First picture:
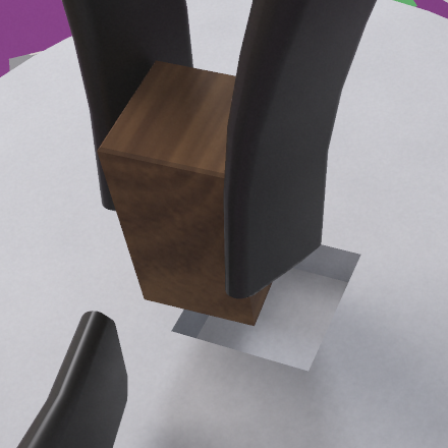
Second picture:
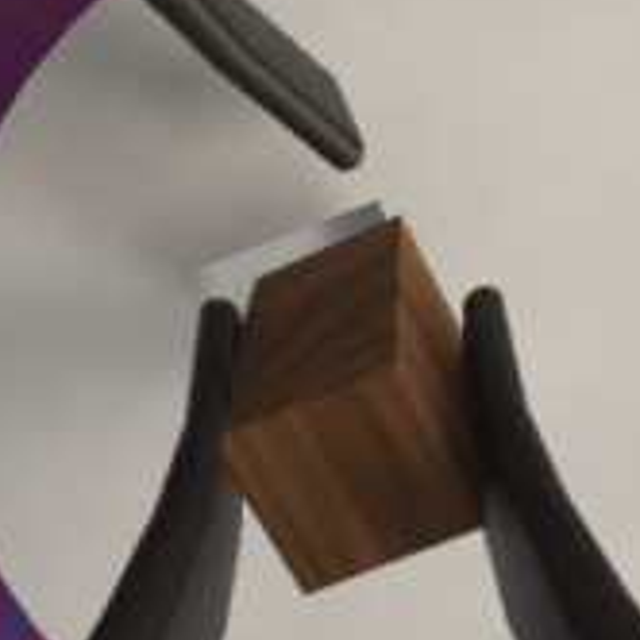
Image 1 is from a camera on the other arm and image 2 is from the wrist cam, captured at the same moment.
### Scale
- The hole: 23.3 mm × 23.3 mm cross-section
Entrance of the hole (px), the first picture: (268, 291)
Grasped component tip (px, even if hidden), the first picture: (220, 268)
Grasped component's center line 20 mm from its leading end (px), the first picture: (204, 182)
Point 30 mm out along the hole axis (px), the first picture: (238, 161)
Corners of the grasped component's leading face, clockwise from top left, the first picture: (190, 217), (288, 239), (253, 324), (148, 299)
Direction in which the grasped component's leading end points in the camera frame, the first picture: [-0.01, 0.64, 0.77]
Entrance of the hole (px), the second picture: (322, 323)
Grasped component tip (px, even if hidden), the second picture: (364, 311)
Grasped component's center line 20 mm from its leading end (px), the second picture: (355, 405)
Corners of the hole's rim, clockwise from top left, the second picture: (189, 272), (378, 199), (451, 371), (270, 438)
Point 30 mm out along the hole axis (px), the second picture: (319, 462)
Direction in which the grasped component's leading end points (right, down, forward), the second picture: [0.06, -0.34, 0.94]
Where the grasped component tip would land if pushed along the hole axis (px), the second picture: (362, 285)
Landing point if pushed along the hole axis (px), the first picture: (228, 294)
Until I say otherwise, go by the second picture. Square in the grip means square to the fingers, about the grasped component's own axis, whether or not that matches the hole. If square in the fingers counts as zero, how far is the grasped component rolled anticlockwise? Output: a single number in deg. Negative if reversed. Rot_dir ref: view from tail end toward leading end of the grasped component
25
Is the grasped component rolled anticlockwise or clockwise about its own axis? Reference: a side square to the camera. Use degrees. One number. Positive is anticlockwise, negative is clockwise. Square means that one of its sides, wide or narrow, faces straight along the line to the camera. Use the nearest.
31
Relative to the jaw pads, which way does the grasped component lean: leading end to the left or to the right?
Right
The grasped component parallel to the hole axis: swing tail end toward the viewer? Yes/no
Yes
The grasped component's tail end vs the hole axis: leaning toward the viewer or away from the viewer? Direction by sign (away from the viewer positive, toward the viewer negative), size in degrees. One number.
2
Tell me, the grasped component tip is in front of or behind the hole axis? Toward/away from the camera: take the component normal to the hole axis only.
In front
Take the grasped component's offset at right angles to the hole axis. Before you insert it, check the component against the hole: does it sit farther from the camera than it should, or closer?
Closer
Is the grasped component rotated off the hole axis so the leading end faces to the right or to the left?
Right
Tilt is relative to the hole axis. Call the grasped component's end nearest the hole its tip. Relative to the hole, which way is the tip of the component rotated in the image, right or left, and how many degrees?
Right, 4 degrees
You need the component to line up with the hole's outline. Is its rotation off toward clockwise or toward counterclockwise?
It's off toward counterclockwise.
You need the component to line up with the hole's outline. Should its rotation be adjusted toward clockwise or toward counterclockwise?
It should be adjusted toward clockwise.
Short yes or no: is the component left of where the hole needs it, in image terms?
No
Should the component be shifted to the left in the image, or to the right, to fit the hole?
It should be shifted to the left.
